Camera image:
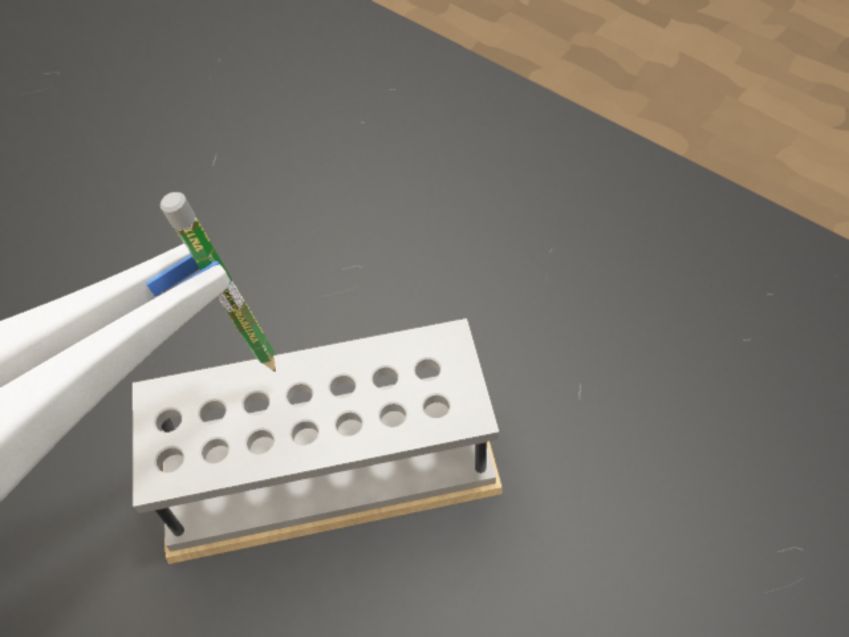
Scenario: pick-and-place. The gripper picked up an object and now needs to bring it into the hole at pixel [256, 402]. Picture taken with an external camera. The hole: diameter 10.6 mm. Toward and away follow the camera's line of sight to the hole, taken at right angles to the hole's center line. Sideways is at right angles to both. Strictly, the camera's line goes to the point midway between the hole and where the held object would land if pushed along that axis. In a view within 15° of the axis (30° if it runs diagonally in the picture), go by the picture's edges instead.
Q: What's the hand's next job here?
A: Swing the object's tail end 6.6° to the right, pivoting on its leading end. Move the object 11.3 mm to the left and 2.0 mm nearer to the camera. Then guide it straight in.
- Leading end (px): (275, 371)
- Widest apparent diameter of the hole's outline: 27 px
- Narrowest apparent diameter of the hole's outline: 22 px
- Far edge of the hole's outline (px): (252, 392)
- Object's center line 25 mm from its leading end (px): (254, 337)
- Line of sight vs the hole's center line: 32.5°
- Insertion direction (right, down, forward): [0.05, 0.58, 0.82]
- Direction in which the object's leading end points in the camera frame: [0.16, 0.56, 0.81]
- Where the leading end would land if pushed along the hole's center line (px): (281, 388)
